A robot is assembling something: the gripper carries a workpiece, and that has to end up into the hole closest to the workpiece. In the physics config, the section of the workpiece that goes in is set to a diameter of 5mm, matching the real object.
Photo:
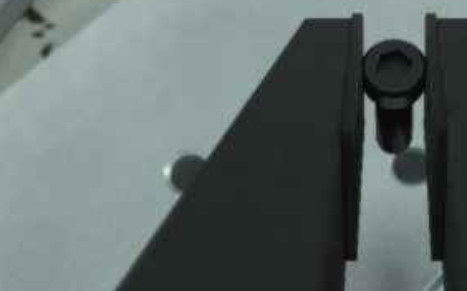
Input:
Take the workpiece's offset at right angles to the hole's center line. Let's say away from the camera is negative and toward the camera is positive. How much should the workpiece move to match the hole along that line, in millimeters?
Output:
-5.3 mm
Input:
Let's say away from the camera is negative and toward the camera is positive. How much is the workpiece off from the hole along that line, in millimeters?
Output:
+5.3 mm
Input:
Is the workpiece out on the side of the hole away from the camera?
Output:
No
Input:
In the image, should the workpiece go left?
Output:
No
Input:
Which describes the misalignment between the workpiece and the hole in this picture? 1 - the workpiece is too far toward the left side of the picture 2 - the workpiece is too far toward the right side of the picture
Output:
1
